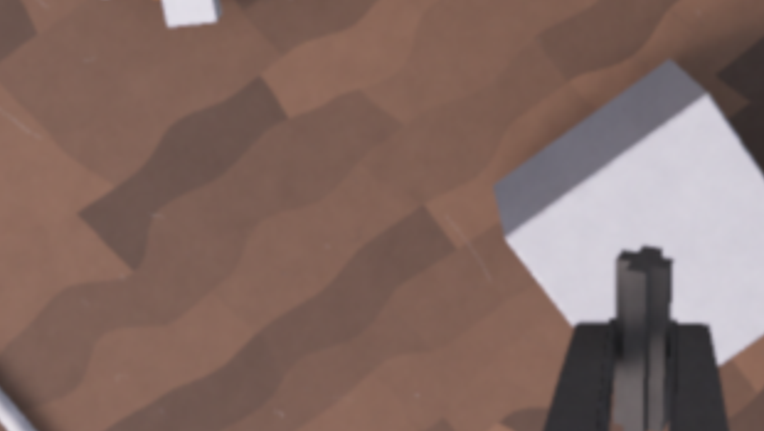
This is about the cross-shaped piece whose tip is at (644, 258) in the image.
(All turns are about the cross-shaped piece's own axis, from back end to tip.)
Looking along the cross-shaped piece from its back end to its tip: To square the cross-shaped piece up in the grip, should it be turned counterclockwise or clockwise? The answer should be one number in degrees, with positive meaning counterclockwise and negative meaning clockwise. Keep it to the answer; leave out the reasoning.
-18

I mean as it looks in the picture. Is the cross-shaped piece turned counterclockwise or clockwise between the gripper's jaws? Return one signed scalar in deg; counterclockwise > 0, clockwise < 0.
-18

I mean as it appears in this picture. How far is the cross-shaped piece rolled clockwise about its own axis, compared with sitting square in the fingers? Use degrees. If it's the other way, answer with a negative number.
18

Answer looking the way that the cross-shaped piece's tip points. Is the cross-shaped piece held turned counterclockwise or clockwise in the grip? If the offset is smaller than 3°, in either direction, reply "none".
counterclockwise
